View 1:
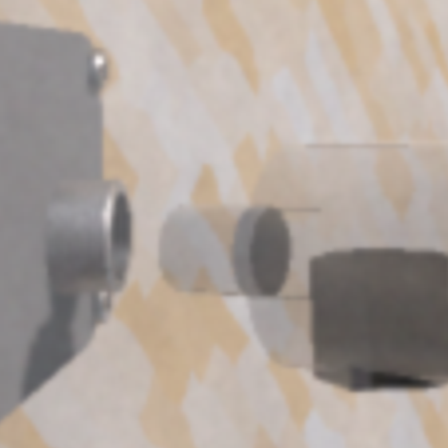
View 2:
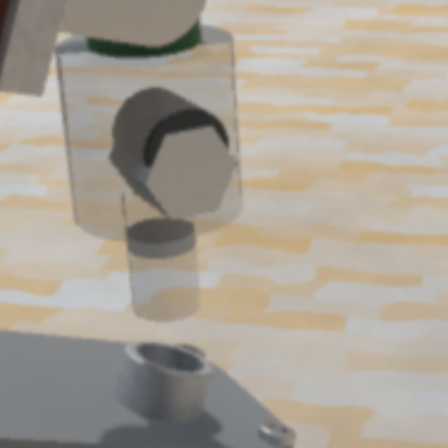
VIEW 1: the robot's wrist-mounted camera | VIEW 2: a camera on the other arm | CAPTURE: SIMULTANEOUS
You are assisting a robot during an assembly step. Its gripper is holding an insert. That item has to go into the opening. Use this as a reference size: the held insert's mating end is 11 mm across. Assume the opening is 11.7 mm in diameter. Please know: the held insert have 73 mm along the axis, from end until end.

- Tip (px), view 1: (179, 248)
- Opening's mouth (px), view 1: (121, 235)
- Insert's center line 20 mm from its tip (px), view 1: (317, 254)
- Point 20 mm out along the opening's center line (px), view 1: (267, 233)
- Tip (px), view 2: (167, 308)
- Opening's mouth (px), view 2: (170, 357)
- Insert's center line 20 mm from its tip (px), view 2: (157, 192)
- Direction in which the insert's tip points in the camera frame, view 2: [0.03, 0.91, 0.41]
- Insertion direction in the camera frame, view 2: [-0.29, 0.93, 0.22]
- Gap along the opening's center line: 8.8 mm
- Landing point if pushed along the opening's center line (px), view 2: (152, 358)
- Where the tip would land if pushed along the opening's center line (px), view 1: (114, 249)
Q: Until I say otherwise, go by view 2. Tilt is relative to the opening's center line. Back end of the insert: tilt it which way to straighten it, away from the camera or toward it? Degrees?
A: Away from the camera, 10.6°
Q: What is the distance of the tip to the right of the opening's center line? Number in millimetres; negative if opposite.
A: -2.7
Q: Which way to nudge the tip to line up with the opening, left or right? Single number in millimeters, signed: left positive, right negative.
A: -2.7
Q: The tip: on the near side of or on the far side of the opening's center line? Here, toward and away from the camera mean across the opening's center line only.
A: Near side
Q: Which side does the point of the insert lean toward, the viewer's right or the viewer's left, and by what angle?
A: The viewer's right, 18.5°
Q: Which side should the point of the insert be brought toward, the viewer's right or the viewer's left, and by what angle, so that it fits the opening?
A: The viewer's left, 18.5°
